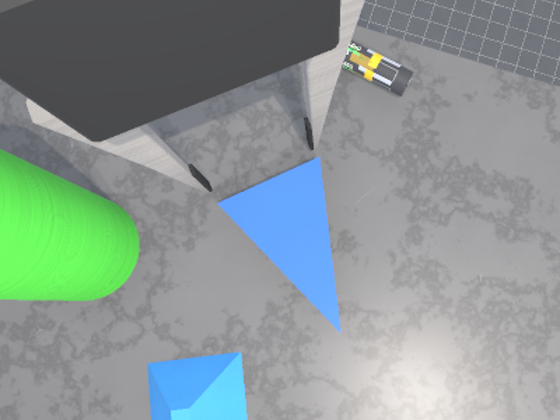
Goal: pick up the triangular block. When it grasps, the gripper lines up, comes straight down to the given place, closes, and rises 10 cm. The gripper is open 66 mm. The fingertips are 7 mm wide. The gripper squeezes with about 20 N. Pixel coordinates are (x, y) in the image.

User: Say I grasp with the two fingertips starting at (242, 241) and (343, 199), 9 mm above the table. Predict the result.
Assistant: It's held firmly, and lifts cleanly.
